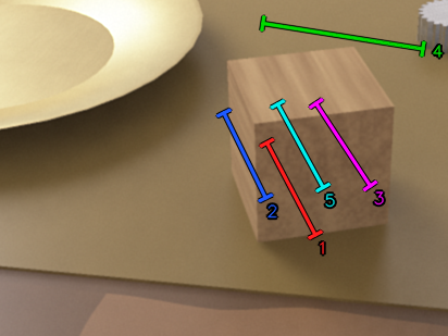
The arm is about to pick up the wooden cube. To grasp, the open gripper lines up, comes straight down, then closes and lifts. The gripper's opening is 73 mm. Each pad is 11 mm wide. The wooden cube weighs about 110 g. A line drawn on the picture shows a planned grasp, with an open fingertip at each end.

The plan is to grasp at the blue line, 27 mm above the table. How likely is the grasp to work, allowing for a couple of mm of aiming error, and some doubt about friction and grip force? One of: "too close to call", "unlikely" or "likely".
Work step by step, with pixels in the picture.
Open fingertips: (223, 112) and (265, 197)
Way in: clear.
The fingers overlap it by 30 mm from their tips.
Width at the pads: 56 mm
Once gripped, the pads press on it head-on.
Weight: about 110 g
Center of mass: (307, 141), 28 mm horizontally from the middle of where it's gripped
The pads can hold that.
Answer: likely
